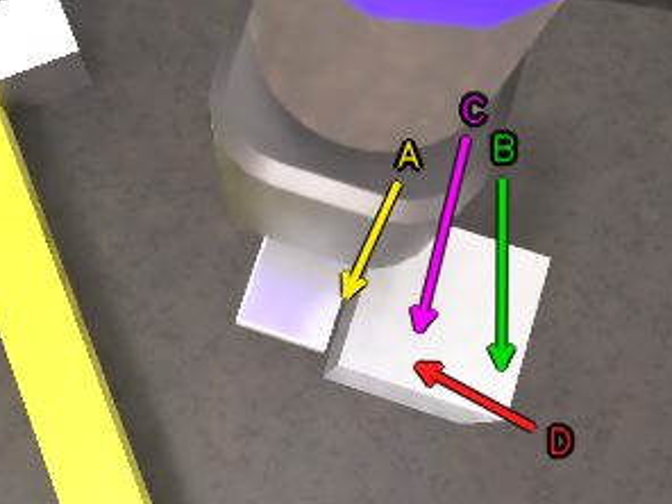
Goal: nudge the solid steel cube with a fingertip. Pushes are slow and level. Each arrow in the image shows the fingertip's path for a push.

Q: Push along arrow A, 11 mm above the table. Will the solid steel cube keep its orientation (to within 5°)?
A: No.
